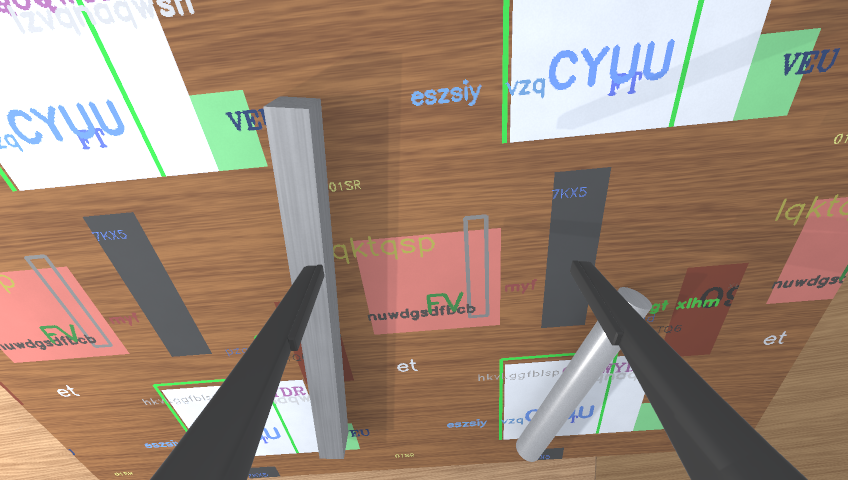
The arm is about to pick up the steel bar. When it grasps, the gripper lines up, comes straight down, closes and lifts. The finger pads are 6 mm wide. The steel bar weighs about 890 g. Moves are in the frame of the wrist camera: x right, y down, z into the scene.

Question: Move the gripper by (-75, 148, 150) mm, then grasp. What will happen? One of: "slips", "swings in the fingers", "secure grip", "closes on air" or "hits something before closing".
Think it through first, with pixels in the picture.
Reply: Open fingertips: (280, 436) and (407, 434)
Their height above the table: 6 mm
Way in: clear.
The fingers overlap it by 16 mm from their tips.
Width at the pads: 18 mm
Once gripped, the pads press on it head-on.
Weight: about 890 g
Center of mass: (320, 323), 129 mm horizontally from the middle of where it's gripped
That's more twist than the pads can resist.
Answer: swings in the fingers
